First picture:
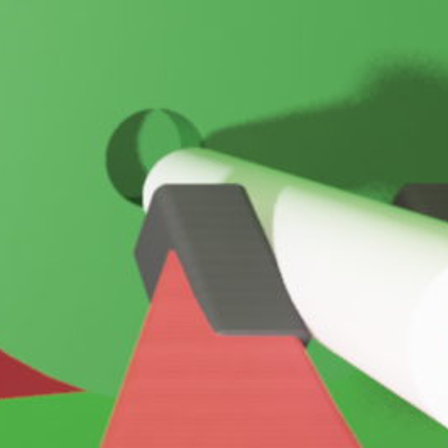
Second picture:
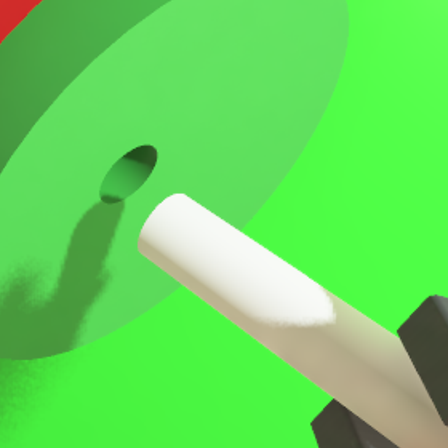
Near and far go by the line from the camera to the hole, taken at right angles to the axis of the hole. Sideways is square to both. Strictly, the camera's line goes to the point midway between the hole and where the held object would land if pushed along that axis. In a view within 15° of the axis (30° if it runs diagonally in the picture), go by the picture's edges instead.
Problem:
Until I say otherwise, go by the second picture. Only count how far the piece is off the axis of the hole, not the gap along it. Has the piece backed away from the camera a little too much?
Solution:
No
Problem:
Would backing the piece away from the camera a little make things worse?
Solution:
No
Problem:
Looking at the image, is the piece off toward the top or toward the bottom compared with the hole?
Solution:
It's off toward the bottom of the image.
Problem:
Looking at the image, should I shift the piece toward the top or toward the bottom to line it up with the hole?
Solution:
Shift it toward the top of the image.
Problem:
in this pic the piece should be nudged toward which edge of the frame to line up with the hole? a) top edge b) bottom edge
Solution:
a
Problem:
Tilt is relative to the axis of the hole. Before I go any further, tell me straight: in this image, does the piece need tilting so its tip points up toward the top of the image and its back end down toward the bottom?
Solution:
Yes
